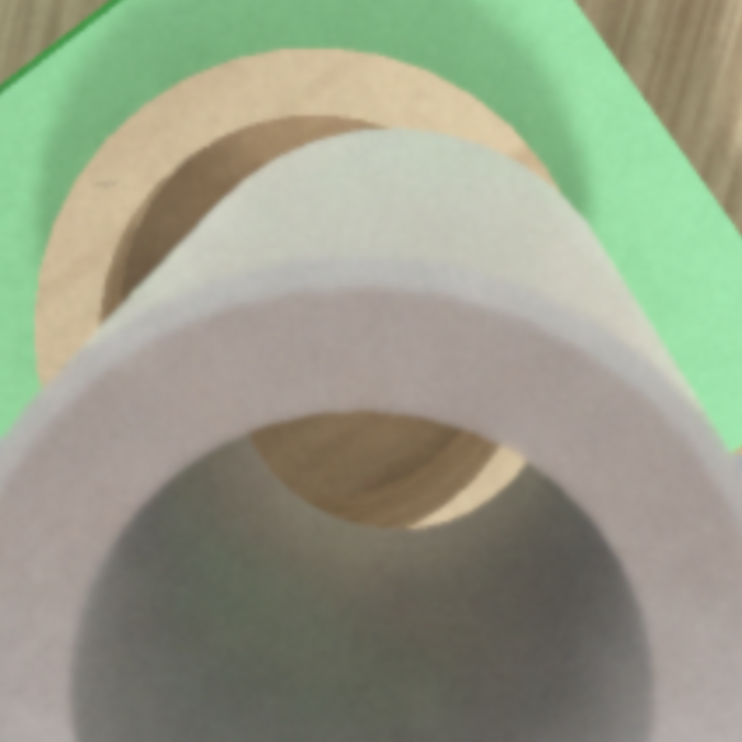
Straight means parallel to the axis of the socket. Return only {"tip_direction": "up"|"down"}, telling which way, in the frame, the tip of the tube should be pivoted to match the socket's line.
{"tip_direction": "down"}

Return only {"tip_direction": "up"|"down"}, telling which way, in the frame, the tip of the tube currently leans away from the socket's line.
{"tip_direction": "up"}

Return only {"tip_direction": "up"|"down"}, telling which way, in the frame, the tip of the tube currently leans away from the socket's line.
{"tip_direction": "up"}

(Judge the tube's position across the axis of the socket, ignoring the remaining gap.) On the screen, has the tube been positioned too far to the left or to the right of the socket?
It has been positioned too far to the right.

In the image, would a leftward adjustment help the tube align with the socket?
Yes

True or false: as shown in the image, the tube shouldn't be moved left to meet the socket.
False

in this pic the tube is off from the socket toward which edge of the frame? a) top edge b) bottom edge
a

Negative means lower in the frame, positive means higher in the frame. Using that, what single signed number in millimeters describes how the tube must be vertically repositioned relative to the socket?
-0.7 mm

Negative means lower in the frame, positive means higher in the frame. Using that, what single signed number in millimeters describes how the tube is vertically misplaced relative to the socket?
+0.7 mm

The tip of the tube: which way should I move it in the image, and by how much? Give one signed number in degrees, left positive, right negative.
3°

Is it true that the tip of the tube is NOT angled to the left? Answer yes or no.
yes
